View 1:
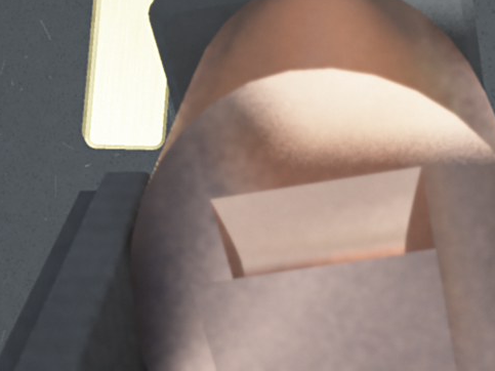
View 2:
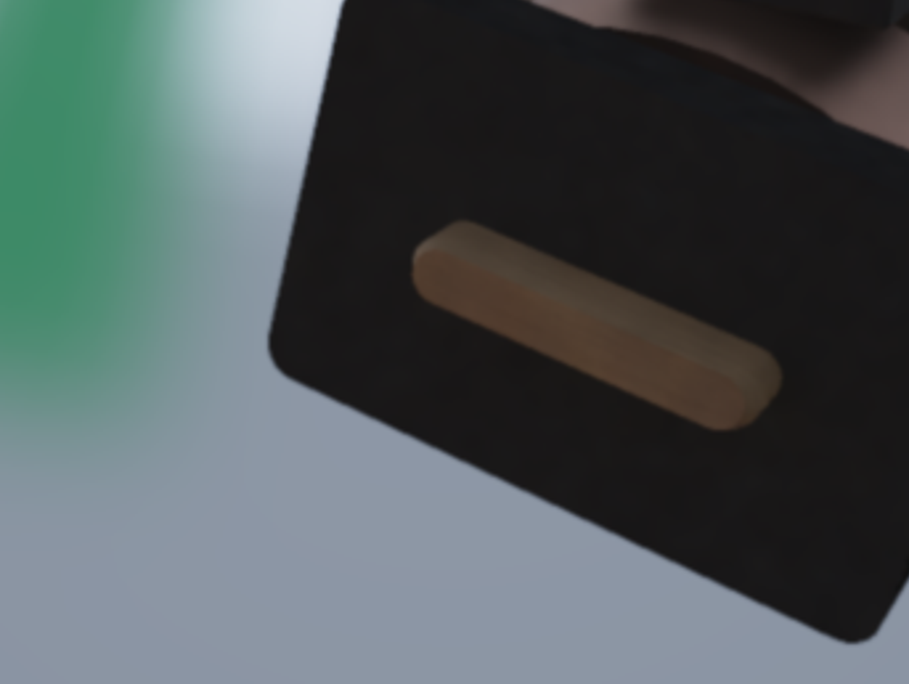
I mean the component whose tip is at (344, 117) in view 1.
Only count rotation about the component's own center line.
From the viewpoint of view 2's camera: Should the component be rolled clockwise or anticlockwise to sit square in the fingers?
Anticlockwise
